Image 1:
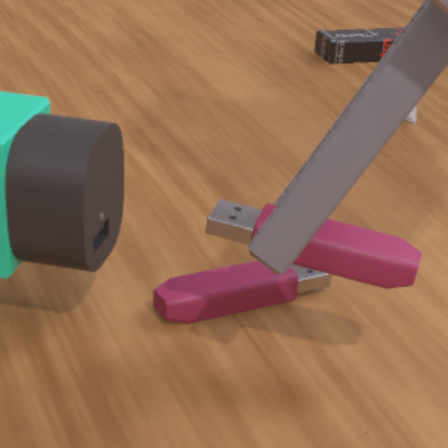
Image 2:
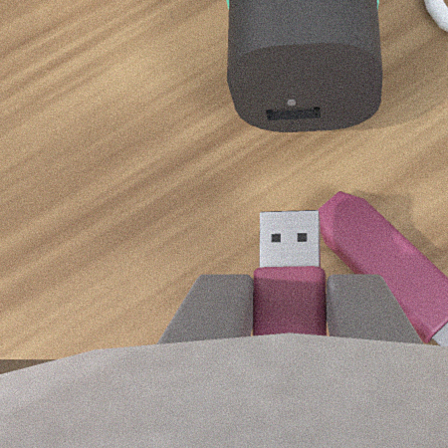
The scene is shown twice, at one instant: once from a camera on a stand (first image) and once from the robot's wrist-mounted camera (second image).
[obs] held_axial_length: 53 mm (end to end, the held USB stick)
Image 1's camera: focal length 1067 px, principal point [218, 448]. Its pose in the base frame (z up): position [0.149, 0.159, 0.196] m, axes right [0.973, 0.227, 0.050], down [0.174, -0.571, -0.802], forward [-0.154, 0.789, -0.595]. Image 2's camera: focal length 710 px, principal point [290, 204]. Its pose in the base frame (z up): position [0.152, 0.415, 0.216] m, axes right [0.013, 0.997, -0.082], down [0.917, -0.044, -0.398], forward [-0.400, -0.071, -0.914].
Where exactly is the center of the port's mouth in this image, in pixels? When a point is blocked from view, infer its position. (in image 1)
[101, 235]

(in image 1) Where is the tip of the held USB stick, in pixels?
[212, 215]

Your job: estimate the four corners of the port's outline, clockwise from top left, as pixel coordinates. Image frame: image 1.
[108, 216], [108, 234], [93, 254], [93, 236]

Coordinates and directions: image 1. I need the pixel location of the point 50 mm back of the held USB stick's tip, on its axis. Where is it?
[405, 266]

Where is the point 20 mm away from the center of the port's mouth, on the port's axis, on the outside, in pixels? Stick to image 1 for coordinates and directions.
[174, 246]

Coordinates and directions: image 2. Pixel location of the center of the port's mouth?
[293, 113]

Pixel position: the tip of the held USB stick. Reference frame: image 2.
[290, 213]

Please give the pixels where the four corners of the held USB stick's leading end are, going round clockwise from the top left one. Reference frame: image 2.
[259, 211], [318, 209], [320, 215], [262, 217]

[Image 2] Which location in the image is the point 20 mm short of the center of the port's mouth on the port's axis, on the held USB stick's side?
[294, 191]

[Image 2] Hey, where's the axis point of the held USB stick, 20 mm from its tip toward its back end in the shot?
[290, 310]

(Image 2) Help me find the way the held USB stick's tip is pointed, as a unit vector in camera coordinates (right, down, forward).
[0.00, -0.95, 0.30]

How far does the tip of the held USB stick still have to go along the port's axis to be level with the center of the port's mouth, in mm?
29.7 mm

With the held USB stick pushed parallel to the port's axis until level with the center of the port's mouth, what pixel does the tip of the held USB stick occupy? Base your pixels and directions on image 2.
[288, 90]

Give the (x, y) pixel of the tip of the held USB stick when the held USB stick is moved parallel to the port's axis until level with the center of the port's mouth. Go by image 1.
[100, 199]

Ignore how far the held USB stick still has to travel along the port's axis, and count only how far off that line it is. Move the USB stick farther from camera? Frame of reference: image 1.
Yes

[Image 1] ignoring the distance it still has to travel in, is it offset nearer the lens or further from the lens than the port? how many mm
nearer the lens, 4.7 mm

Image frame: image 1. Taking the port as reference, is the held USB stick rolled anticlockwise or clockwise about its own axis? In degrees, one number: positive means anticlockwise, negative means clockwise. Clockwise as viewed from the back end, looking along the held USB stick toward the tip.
1

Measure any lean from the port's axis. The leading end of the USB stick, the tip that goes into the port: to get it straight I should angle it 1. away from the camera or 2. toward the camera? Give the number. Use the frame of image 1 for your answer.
1

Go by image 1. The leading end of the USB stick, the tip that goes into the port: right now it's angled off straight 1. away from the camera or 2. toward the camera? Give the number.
2

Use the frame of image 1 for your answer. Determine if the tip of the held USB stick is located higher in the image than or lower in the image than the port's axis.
higher

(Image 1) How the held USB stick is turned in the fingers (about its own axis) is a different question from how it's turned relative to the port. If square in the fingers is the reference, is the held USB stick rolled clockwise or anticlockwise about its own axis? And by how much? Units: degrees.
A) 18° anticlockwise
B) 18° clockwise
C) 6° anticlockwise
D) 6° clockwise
C

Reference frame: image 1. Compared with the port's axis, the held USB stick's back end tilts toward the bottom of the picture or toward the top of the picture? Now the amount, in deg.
down, 6°

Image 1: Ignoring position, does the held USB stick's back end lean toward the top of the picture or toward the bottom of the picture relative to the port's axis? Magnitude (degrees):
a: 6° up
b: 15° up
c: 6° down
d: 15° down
c

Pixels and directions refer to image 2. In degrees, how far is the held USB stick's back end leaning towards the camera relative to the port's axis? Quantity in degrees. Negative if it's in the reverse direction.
-6
